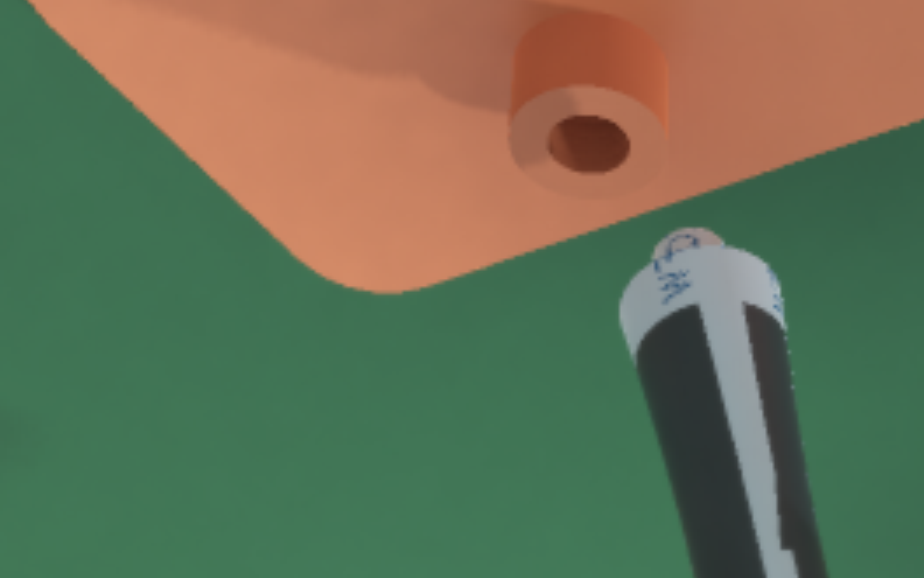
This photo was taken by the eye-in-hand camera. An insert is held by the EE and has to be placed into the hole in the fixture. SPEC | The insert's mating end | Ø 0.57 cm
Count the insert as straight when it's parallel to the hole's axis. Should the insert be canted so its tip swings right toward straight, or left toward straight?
Right
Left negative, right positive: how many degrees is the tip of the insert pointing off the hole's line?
-9°
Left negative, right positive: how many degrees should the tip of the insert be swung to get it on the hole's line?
9°
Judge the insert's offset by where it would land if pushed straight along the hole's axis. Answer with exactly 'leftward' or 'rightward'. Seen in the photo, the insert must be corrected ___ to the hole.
leftward
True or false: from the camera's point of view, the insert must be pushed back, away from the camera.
False
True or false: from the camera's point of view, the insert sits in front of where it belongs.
False
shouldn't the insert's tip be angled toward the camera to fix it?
yes
